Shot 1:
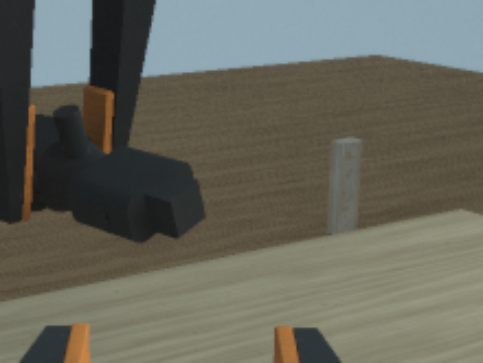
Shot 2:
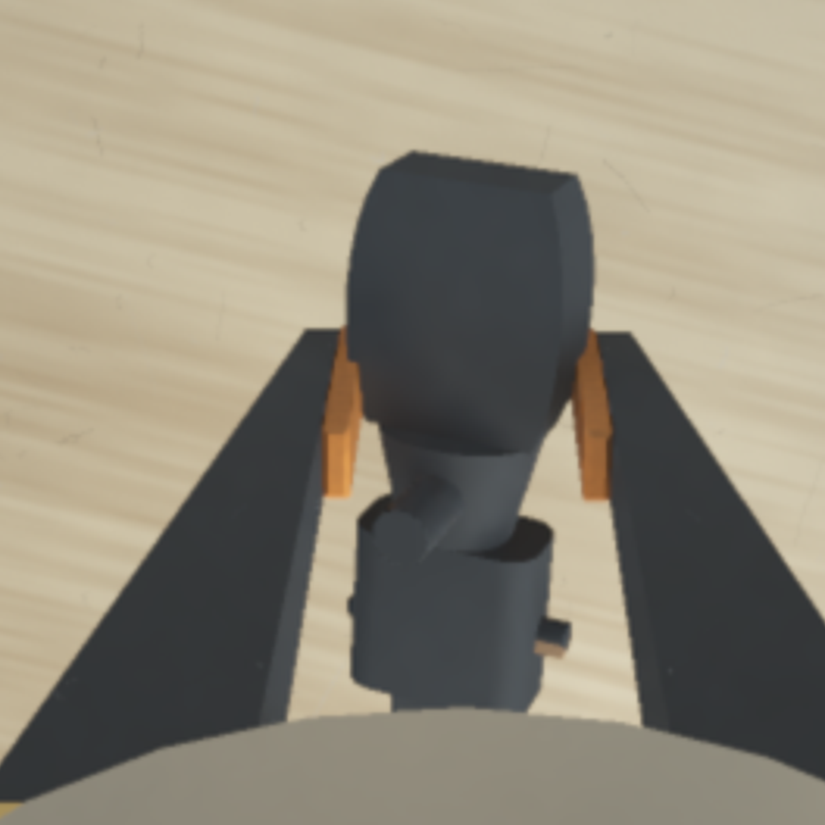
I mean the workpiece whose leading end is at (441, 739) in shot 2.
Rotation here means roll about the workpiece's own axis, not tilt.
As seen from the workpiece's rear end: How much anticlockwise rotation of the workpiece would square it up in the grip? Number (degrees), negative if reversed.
19

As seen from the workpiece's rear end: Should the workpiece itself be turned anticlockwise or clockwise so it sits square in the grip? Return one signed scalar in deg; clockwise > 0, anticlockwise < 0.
-19
